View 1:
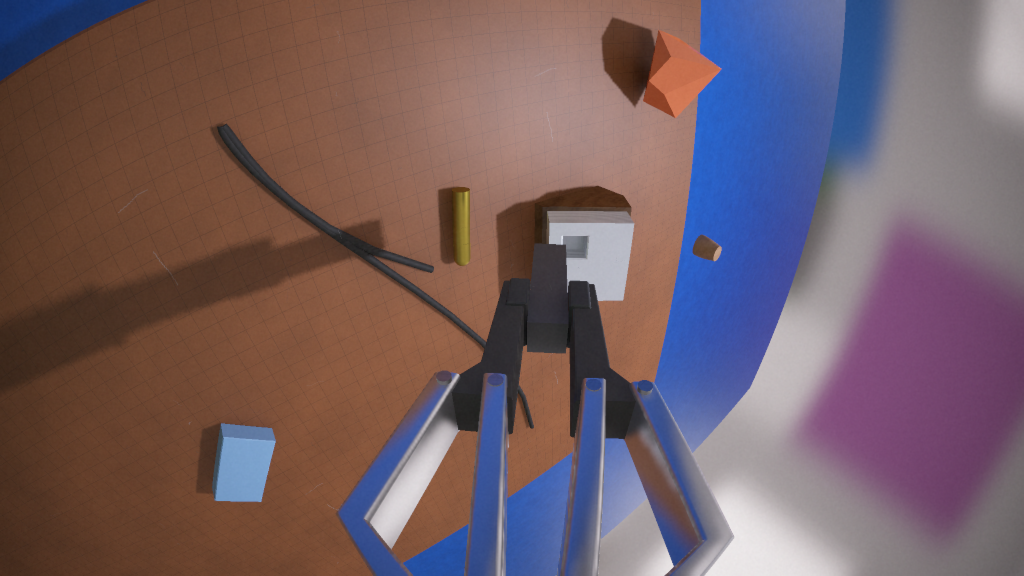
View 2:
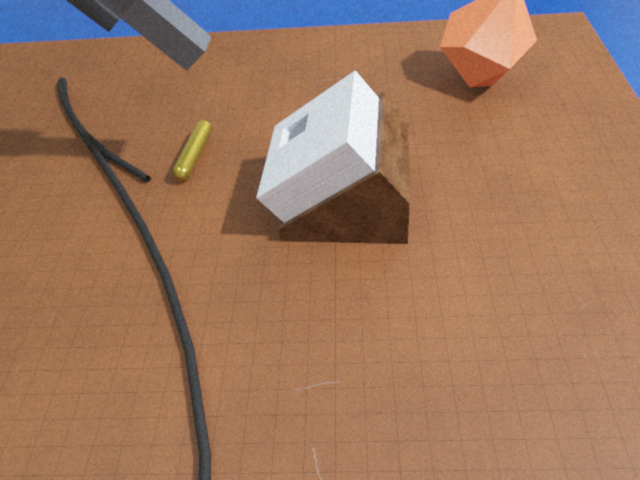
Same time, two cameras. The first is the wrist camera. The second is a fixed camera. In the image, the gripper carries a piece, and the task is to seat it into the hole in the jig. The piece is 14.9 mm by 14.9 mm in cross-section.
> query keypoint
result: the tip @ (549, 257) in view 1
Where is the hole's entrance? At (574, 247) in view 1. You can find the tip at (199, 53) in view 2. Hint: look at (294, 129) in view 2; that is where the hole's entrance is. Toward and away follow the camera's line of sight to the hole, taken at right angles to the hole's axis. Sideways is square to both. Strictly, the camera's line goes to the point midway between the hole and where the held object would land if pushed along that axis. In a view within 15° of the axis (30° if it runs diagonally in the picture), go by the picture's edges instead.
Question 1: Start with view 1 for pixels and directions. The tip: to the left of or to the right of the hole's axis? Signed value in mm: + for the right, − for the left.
-14.5

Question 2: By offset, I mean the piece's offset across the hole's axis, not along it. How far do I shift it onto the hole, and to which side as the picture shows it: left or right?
14.5 mm to the right

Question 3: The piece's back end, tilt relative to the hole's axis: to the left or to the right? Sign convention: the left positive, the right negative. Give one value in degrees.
+6

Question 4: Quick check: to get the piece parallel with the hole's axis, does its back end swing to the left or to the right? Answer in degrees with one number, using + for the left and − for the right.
-6

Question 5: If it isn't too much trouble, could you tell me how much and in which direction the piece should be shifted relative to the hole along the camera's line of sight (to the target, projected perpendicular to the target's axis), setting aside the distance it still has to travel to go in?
26.0 mm away from the camera

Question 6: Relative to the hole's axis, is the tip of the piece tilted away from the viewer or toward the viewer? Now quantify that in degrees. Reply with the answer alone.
1° toward
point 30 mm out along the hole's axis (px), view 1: (581, 273)
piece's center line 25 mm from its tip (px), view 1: (548, 287)
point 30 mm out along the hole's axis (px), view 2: (250, 85)
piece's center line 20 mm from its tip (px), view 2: (164, 25)
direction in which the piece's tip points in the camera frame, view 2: [0.71, 0.52, 0.47]
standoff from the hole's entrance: 50.8 mm
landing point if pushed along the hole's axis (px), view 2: (270, 124)
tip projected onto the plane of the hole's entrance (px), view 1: (542, 215)

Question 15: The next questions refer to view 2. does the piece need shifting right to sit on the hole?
yes

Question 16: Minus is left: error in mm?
-6.9 mm

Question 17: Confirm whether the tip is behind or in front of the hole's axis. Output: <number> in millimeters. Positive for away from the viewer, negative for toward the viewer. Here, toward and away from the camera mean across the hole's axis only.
+29.0
